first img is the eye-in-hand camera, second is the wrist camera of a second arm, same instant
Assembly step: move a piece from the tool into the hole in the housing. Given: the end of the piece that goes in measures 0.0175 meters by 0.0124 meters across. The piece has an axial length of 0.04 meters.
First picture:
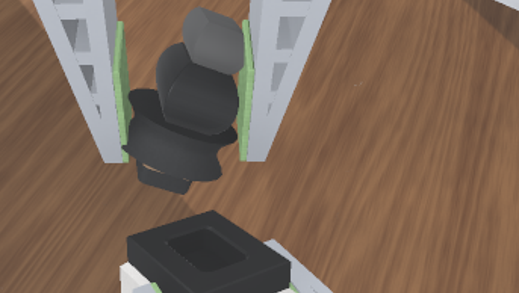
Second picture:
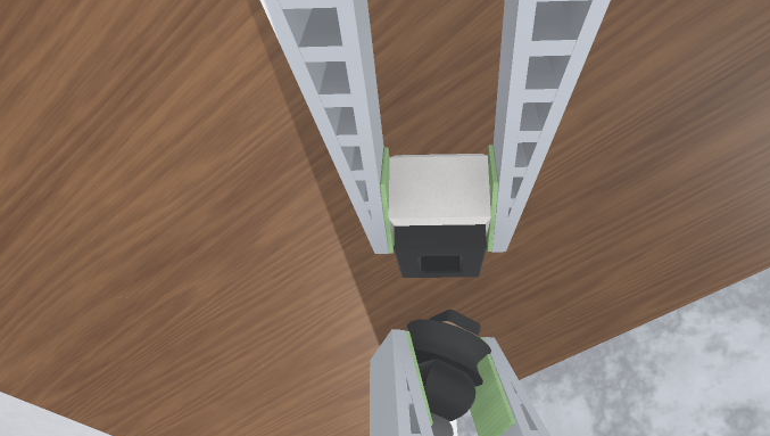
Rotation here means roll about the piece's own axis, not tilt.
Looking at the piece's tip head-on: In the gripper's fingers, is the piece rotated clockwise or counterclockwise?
clockwise

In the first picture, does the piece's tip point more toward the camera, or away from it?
away

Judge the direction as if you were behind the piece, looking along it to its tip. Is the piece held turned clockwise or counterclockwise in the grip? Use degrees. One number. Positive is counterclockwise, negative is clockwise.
7
